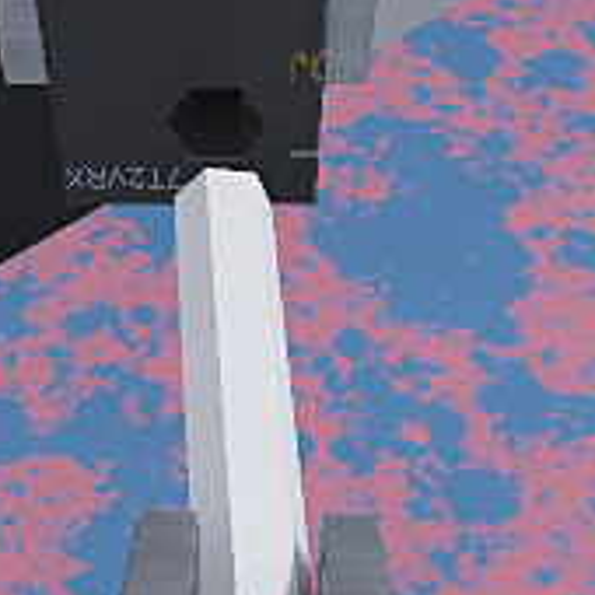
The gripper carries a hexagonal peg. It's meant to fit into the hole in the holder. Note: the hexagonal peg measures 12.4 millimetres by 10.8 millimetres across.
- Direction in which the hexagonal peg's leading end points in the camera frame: [-0.08, -0.85, 0.53]
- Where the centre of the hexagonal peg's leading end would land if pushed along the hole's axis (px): (223, 145)
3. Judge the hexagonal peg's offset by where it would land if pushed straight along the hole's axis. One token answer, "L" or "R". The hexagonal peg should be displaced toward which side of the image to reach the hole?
L
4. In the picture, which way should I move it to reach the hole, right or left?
left
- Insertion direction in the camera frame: [-0.01, -0.81, 0.59]
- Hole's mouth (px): (215, 125)
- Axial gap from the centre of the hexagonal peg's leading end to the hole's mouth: 10.6 mm
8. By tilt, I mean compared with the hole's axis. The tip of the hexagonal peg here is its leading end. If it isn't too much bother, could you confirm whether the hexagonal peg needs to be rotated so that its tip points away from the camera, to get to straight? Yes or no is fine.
Yes
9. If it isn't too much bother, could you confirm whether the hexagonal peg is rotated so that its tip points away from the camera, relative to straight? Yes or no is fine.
No
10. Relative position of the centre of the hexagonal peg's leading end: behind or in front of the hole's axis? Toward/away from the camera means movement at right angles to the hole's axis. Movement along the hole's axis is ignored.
Behind
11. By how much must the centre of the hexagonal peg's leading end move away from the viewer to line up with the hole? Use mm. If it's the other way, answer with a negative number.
-3.1
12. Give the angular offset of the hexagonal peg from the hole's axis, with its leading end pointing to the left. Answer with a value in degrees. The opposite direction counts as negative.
4
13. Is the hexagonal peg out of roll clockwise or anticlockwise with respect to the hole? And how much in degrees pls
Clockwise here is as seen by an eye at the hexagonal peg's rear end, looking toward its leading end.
11° clockwise
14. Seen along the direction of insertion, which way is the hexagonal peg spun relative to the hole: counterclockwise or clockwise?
It's spun clockwise.
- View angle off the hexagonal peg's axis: 46°
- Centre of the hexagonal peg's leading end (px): (222, 200)
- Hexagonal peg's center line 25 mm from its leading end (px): (235, 359)
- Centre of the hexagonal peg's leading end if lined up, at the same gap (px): (214, 180)
